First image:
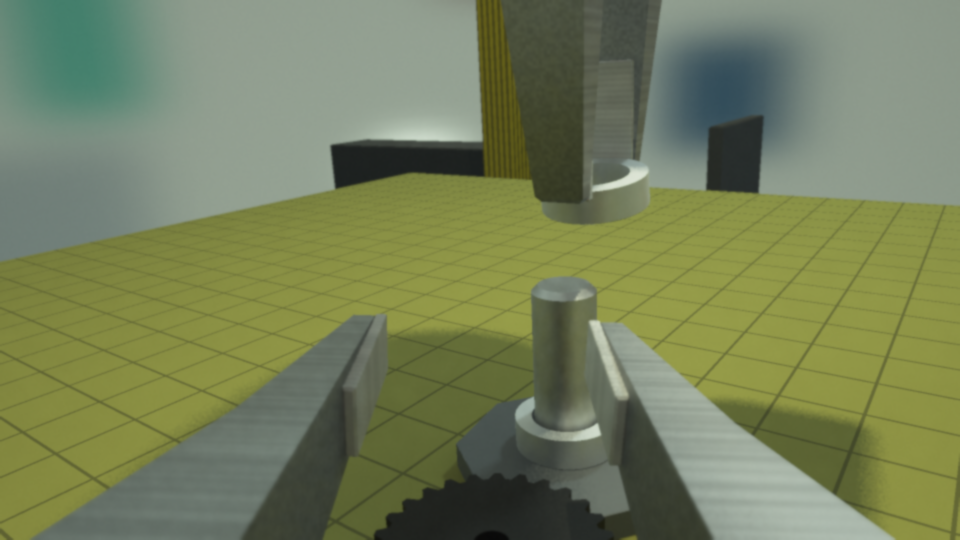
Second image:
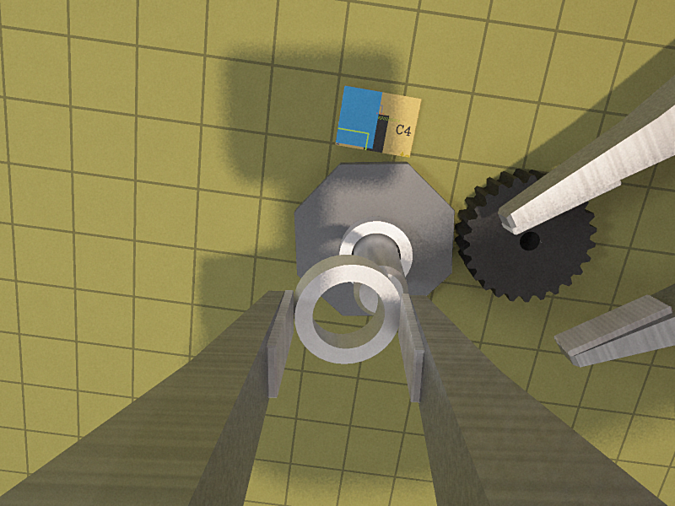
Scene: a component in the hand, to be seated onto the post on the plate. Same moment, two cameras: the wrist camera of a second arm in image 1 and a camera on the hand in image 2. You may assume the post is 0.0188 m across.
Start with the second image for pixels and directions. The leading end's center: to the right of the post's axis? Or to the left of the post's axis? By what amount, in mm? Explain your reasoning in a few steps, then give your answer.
Leading end at (344, 302), post at (381, 293)
Gap along the axis ≈ 20.7 mm
Pushed straight on, it lands at (345, 279)
Its miss has a component of 35.4 px to the left
Scale that way ≈ 2.95 px/mm
Offset = 35.4 / 2.95 = 12.0 mm
Answer: left, 12.0 mm
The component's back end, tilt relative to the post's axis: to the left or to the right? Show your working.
Leading end at (344, 302)
10 mm back along its center line: (349, 316)
If it were straight, that would be at (343, 316)
The difference has a component of 5.9 px to the right
At about 3.56 px/mm, that's 5.9 / 3.56 = 1.7 mm
Its back end leans asin(1.7 / 10) = 10° that way, so its leading end points to the left
Answer: right
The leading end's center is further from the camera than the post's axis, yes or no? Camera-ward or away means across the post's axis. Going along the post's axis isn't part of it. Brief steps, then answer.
The second image: leading end at (344, 302), post at (381, 293)
The first image: leading end at (595, 205), post at (563, 284)
Let g be the gap along the axis, d the offset away from the second image's camera, and s the offset to the right in the second image
s ≈ -12.0 mm
In the second image it looks 1.2 mm out along the axis: 0.37 g + 0.92 d + 0.09 s = 1.2
In the first image it looks 22.6 mm out along the axis: 0.95 g + 0.1 d - 0.29 s = 22.6
Solving: g = 20.7 mm, d = -5.9 mm
Answer: no
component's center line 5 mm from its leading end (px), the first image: (594, 188)
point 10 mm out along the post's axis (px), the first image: (563, 250)
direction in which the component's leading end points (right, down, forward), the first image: [0.14, 0.90, 0.41]
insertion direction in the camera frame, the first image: [0.05, 0.96, 0.28]
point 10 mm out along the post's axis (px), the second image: (382, 304)
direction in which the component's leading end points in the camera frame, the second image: [-0.15, -0.31, 0.94]
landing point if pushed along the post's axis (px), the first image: (595, 273)
